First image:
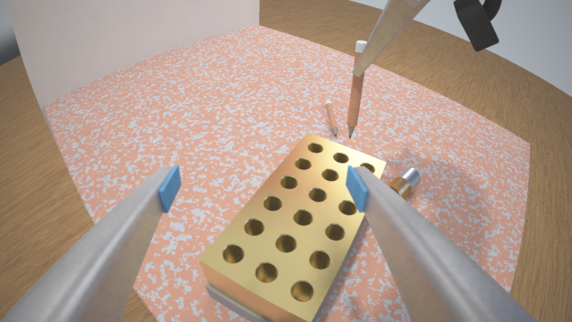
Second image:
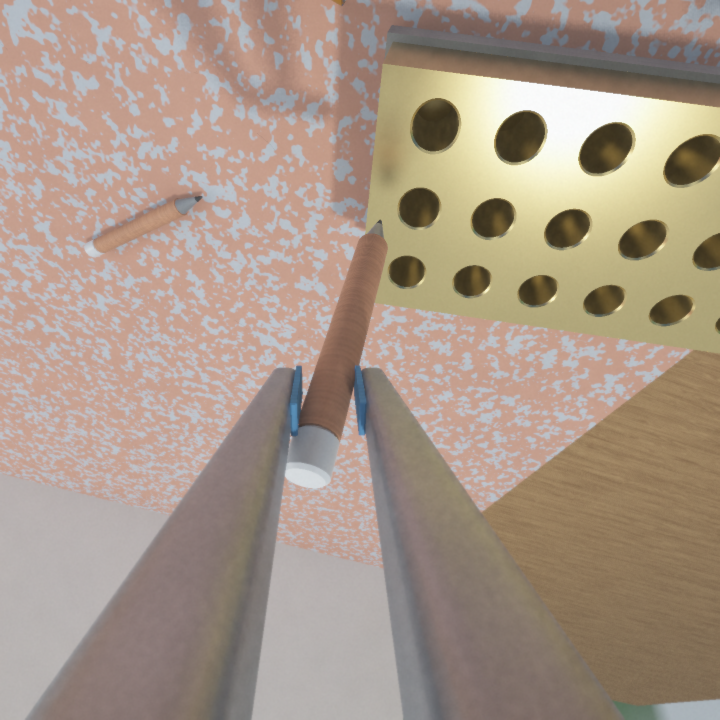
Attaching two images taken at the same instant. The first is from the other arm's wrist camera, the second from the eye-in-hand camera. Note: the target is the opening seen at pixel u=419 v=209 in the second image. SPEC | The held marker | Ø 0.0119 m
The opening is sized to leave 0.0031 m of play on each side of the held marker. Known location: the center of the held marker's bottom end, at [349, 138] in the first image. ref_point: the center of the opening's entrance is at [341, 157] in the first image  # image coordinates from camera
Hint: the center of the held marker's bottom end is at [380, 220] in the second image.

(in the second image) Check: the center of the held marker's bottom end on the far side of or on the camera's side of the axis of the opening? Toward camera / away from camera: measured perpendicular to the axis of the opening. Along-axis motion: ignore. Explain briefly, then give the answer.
The second image: leading end at [380, 220], opening at [419, 209]
The first image: leading end at [349, 138], opening at [341, 157]
Let g be the gap along the axis, d the offset away from the second image's camera, and s the offset to the right in the second image
s ≈ -16.0 mm
In the second image it looks 4.3 mm out along the axis: 0.41 g + 0.91 d + 0.09 s = 4.3
In the first image it looks 24.5 mm out along the axis: 0.77 g + 0.11 d - 0.63 s = 24.5
Solving: g = 19.1 mm, d = -2.3 mm
Answer: Camera's side
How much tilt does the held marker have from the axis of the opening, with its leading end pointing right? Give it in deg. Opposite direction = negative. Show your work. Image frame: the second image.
Leading end at [380, 220]
50 mm back along its center line: [357, 298]
If it were straight, that would be at [366, 290]
The difference has a component of 9.0 px left
At about 3.01 px/mm, that's 9.0 / 3.01 = 3.0 mm
Its tail end leans asin(3.0 / 50) = 3° that way, so its leading end points right
Answer: 3
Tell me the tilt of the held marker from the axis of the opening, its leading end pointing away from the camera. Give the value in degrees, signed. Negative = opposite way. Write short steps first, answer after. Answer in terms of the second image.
If it were straight, the held marker would be seen about 26° from end-on
It's seen about 31° from end-on
Its tail end leans 31 - 26 = 5° away from the camera, so its leading end points towards the camera
Answer: -5
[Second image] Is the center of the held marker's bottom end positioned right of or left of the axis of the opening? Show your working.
Leading end at [380, 220], opening at [419, 209]
Gap along the axis ≈ 18.9 mm
Pushed straight in, it lands at [383, 201]
Its miss has a component of 35.9 px left
Scale that way ≈ 2.24 px/mm
Offset = 35.9 / 2.24 = 16.0 mm
Answer: Left
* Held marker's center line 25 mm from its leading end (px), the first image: [352, 119]
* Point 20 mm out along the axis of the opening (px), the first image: [344, 144]
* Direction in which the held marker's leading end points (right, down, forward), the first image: [-0.01, 0.80, 0.60]
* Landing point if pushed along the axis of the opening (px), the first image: [346, 150]
